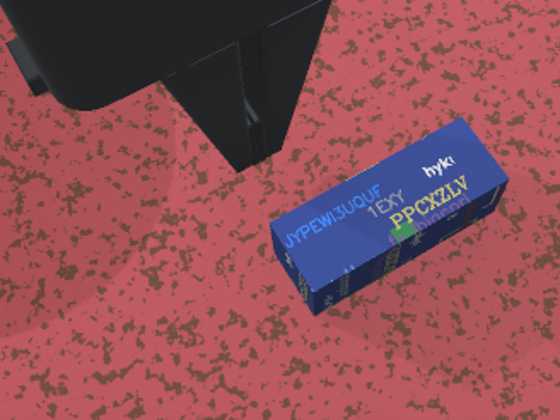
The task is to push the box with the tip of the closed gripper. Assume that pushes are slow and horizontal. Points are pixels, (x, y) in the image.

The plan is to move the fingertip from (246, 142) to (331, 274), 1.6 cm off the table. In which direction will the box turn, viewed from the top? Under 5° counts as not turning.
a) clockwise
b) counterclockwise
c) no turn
b
